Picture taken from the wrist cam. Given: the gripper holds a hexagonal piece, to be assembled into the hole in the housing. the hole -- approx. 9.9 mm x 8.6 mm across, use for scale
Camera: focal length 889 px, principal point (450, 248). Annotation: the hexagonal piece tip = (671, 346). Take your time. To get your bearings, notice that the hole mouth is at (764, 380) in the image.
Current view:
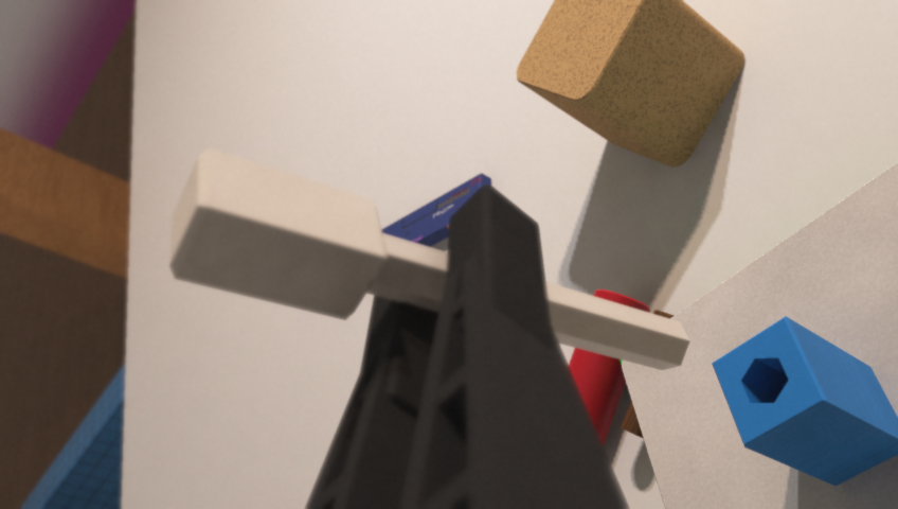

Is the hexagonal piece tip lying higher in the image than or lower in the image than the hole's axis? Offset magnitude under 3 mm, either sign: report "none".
none
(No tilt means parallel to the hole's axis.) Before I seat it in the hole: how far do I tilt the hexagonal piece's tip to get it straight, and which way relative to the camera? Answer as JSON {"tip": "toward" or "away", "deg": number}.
{"tip": "away", "deg": 6}
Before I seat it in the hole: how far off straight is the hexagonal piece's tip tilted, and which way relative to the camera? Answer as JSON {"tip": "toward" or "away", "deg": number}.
{"tip": "toward", "deg": 6}
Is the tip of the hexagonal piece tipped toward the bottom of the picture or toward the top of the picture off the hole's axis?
Up
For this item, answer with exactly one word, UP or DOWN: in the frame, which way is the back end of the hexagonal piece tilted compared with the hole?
DOWN
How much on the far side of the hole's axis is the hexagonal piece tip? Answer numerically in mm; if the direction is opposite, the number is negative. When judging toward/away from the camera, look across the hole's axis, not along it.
-3
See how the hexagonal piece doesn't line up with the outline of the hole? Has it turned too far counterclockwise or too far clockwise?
counterclockwise
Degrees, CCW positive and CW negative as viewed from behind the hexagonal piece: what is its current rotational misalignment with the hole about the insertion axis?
7°
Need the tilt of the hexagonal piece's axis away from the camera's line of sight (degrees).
48°
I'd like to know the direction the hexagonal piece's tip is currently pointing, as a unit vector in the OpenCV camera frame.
[0.85, 0.26, 0.46]
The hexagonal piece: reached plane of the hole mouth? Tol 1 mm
No
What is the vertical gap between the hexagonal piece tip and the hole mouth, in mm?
30 mm
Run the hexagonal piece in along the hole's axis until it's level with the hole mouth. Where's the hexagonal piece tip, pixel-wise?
(771, 396)
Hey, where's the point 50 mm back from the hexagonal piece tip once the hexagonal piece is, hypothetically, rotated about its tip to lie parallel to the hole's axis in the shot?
(442, 232)
